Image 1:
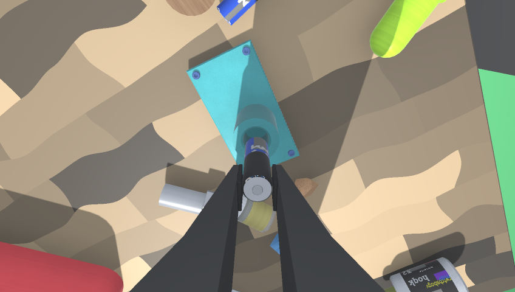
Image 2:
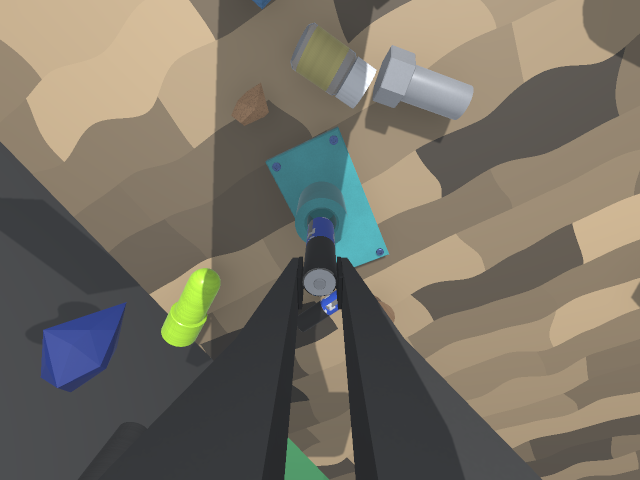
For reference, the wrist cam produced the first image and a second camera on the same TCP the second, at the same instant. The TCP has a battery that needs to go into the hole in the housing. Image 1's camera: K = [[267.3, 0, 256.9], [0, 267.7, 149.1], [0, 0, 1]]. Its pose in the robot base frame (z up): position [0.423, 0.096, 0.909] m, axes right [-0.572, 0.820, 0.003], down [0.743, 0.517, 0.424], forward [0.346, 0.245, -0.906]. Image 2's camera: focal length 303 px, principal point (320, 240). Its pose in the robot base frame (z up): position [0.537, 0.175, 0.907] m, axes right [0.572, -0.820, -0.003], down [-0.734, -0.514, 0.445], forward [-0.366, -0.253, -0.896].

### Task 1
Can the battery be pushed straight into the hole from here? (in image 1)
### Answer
Yes. It's lined up and straight, so slide it straight in.
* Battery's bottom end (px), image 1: (256, 147)
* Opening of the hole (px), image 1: (255, 140)
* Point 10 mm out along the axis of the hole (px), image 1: (255, 146)
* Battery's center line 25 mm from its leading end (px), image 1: (256, 165)
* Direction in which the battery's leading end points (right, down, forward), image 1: [-0.01, -0.39, 0.92]
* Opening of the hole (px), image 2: (321, 223)
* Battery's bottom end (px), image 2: (320, 228)
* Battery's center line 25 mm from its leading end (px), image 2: (320, 251)
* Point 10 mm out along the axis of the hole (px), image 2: (321, 230)
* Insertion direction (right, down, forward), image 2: [0.00, -0.44, 0.90]
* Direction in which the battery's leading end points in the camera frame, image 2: [0.01, -0.47, 0.88]
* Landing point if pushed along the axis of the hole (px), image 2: (320, 222)
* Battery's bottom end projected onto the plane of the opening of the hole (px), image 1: (256, 141)

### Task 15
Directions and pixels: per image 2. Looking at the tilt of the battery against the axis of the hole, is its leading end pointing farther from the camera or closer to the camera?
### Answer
Closer
